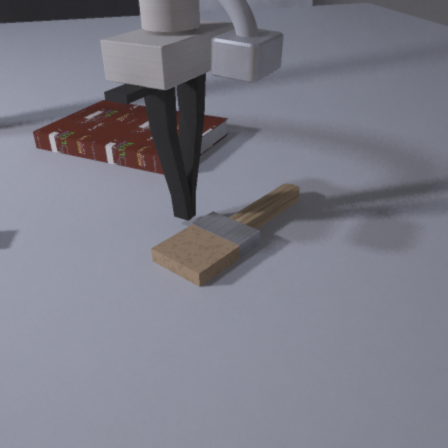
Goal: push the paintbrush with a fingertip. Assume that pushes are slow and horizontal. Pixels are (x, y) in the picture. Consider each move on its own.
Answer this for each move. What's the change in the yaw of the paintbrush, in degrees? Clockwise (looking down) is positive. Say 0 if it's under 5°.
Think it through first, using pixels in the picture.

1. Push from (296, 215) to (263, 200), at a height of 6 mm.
Center of mass: (229, 231)
Looking along the push, its line passes 59 mm right of the center of mass.
Pushing on the right turns it counterclockwise.
Answer: -17

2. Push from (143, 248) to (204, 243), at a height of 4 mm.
Center of mass: (229, 231)
Looking along the push, its line passes 11 mm right of the center of mass.
Pushing on the right turns it counterclockwise.
Answer: -16
